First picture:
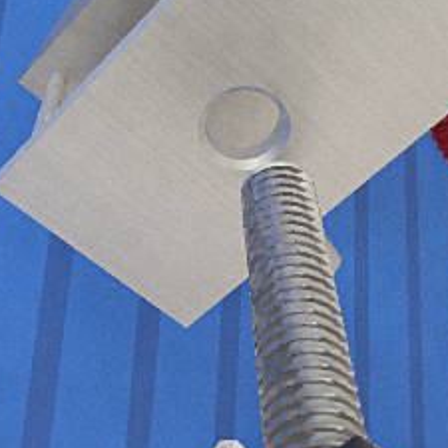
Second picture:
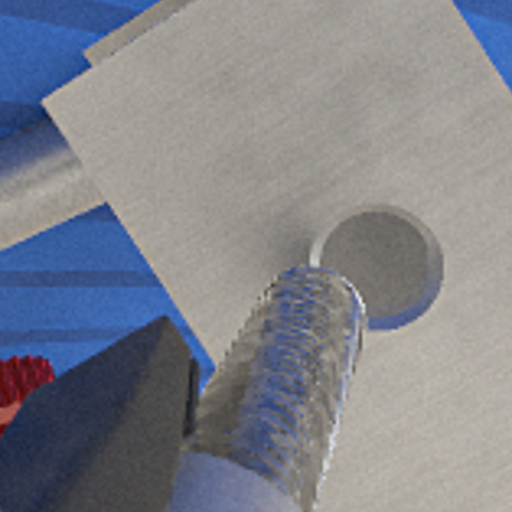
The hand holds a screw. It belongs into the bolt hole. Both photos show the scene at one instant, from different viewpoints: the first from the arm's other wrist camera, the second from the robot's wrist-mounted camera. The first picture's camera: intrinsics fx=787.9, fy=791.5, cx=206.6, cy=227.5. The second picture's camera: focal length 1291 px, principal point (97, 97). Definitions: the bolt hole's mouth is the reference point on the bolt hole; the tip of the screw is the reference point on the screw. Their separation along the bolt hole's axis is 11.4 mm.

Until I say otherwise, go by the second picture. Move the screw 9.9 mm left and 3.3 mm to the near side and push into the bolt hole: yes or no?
No. That move goes the wrong way. Swing the screw's back end 7° right and 3° to the far side, pivoting on its tip. Move the screw 9.9 mm right and 3.3 mm to the near side. Then slide it straight in.
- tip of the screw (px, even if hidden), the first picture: (277, 189)
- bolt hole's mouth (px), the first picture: (244, 129)
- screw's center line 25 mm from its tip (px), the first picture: (289, 272)
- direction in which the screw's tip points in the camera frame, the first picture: [-0.03, -0.66, 0.75]
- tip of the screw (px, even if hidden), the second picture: (312, 316)
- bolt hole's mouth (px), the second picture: (375, 267)
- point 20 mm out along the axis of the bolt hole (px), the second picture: (383, 308)
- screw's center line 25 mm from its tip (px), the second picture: (289, 369)
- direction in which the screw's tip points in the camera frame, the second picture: [0.28, -0.11, 0.95]
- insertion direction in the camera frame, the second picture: [0.16, -0.15, 0.98]
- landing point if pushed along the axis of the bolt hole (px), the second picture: (312, 293)
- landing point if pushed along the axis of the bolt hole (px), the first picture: (271, 162)
